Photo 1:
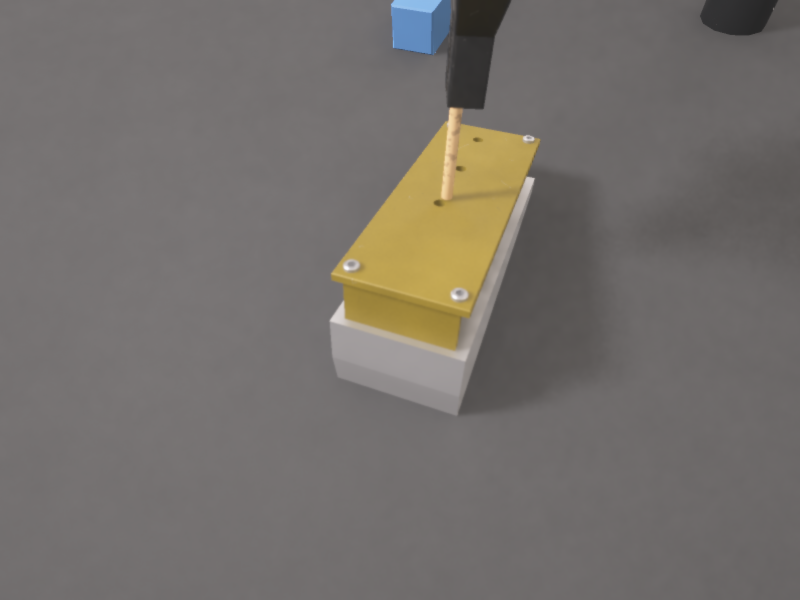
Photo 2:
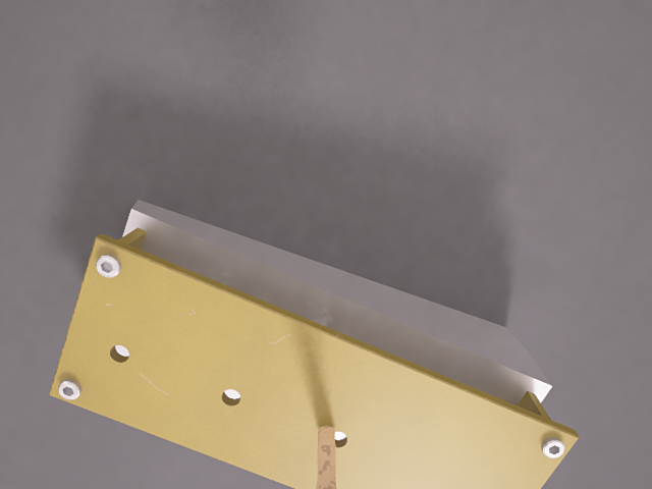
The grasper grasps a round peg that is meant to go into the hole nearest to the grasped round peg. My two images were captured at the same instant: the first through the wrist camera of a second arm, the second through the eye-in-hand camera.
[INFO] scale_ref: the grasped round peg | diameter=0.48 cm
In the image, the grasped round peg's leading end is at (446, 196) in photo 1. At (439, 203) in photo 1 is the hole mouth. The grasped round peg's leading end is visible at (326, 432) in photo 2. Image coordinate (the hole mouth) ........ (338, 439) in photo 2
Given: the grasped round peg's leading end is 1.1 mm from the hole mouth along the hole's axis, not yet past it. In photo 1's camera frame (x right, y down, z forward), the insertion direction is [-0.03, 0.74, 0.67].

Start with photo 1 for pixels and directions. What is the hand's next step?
Tilt the round peg's tail end 2.3° to the far side, pivoting on its tip. Shift the round peg 3 mm left and 4 mm to the near side. Then push it straight in.

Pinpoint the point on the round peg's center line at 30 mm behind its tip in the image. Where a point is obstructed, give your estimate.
(453, 130)

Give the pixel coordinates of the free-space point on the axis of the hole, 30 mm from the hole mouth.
(446, 135)

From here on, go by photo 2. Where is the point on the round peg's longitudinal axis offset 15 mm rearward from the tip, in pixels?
(326, 474)

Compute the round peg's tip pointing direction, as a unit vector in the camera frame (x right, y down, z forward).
[0.00, -0.31, 0.95]

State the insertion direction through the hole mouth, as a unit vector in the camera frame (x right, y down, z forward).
[0.04, -0.31, 0.95]

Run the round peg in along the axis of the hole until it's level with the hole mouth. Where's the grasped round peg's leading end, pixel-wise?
(326, 429)

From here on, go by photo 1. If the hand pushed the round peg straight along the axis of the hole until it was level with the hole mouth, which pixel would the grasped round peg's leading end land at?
(446, 199)

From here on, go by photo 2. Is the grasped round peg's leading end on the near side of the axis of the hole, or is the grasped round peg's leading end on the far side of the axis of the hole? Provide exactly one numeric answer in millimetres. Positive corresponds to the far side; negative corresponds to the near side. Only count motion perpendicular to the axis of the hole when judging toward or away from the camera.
-3

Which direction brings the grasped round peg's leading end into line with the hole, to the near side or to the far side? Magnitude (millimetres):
Far side, 3 mm
